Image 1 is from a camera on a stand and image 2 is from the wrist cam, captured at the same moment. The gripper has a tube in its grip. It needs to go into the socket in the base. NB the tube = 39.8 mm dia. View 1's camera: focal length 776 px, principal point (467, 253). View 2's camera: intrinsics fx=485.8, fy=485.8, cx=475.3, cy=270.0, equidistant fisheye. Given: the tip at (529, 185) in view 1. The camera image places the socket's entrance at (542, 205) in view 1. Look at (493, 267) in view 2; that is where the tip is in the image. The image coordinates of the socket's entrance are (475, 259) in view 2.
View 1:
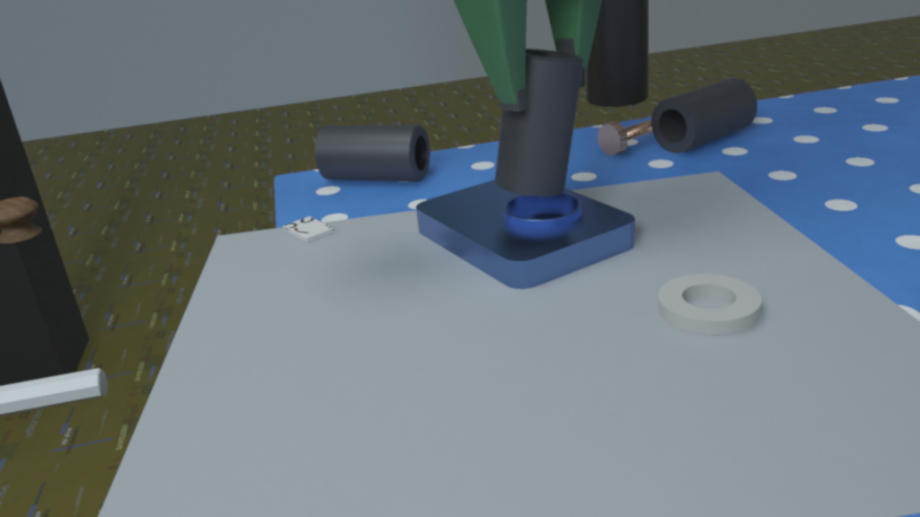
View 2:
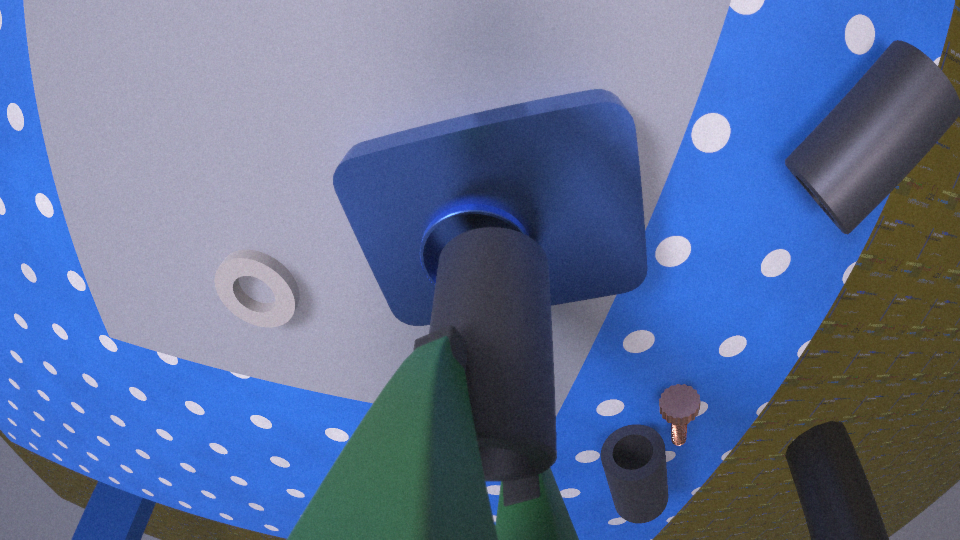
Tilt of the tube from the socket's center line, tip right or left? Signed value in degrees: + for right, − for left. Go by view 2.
-1
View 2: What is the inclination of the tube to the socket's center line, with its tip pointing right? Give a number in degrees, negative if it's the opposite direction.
-1
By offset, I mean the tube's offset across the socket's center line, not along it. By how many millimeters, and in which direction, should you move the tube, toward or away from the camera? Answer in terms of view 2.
5 mm away from the camera
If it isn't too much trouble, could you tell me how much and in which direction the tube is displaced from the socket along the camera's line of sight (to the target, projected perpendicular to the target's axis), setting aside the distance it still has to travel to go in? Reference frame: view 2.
5 mm toward the camera
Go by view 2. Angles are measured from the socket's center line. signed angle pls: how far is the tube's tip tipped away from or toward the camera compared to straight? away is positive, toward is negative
-11°
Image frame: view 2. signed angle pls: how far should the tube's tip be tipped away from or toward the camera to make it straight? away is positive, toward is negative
+11°
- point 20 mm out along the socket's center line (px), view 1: (540, 171)
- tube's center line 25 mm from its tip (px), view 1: (535, 142)
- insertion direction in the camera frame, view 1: [0.09, 0.90, 0.42]
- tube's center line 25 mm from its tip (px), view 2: (491, 323)
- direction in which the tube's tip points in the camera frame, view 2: [0.05, -0.75, 0.66]
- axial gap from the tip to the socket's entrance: 10 mm
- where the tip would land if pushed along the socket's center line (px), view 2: (494, 250)
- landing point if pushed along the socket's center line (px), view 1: (530, 202)
